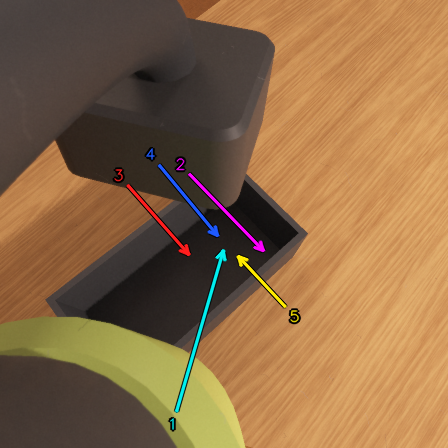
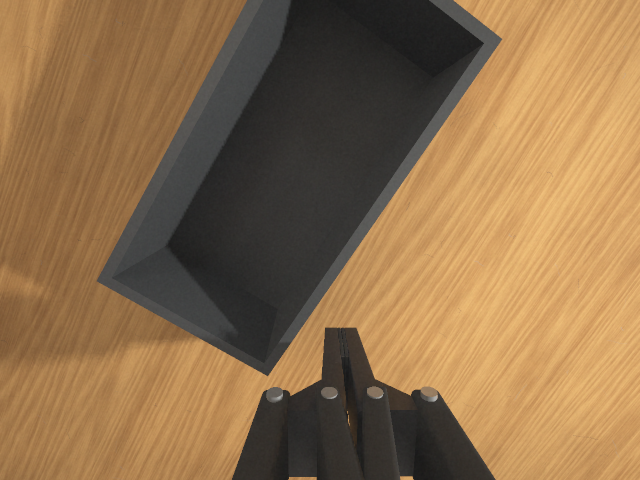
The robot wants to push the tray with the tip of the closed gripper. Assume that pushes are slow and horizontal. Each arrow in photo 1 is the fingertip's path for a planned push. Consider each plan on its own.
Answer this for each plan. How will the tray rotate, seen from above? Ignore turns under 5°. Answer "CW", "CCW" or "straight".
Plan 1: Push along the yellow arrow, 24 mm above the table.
CCW
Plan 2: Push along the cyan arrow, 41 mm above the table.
CCW
